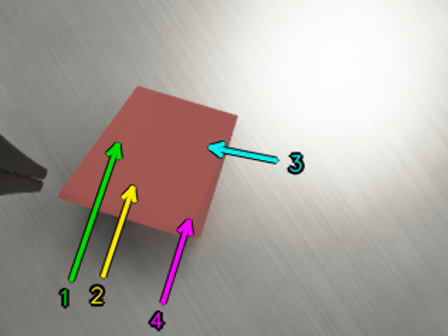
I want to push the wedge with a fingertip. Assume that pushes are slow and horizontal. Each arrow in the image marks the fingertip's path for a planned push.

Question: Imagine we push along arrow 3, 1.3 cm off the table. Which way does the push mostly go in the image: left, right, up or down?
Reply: left

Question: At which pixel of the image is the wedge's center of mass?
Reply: (156, 174)

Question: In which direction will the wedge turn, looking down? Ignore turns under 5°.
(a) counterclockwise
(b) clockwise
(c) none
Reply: a
